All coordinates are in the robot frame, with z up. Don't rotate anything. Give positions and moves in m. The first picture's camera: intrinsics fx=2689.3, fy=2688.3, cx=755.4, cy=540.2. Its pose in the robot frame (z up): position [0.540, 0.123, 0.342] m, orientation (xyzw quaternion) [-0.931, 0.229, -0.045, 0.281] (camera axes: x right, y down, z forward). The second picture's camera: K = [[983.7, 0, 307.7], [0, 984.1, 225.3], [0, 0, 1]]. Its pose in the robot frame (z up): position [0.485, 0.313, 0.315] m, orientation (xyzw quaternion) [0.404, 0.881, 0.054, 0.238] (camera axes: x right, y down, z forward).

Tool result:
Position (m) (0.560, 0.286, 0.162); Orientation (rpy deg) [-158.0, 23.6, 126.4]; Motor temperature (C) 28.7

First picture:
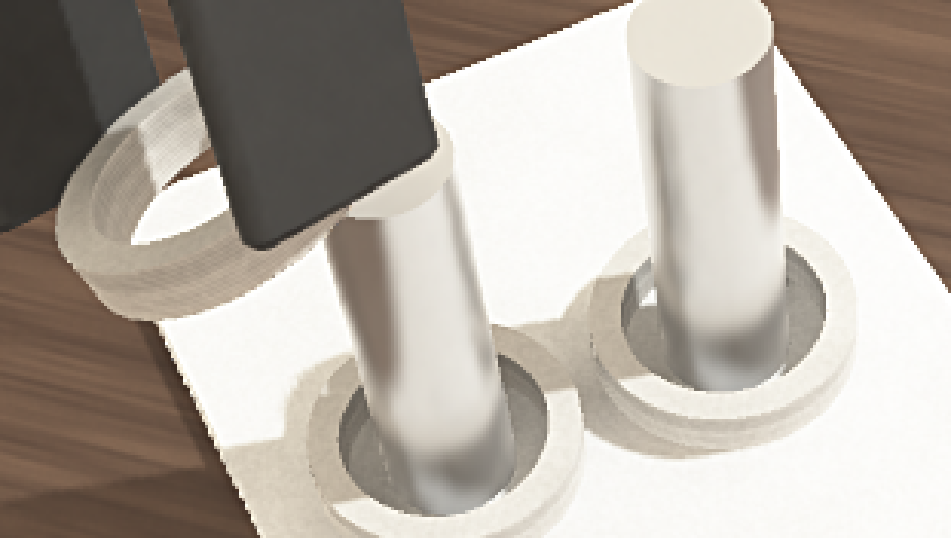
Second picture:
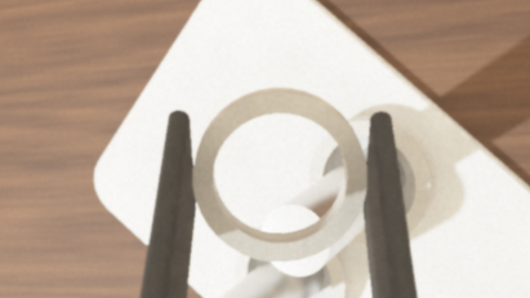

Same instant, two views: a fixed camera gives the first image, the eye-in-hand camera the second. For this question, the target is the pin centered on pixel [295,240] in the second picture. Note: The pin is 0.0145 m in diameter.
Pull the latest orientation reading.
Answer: [-158.0, 23.6, 126.4]
